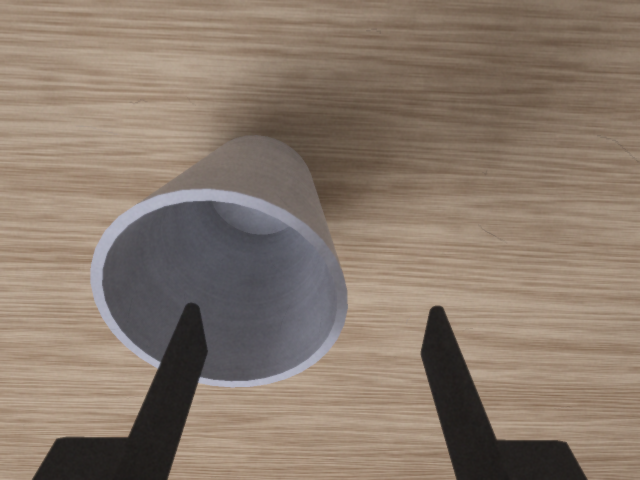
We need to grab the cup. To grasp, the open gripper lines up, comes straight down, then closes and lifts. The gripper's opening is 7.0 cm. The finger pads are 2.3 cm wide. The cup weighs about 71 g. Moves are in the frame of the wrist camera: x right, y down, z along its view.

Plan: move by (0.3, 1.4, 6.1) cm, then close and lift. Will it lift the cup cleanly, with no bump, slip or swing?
No.
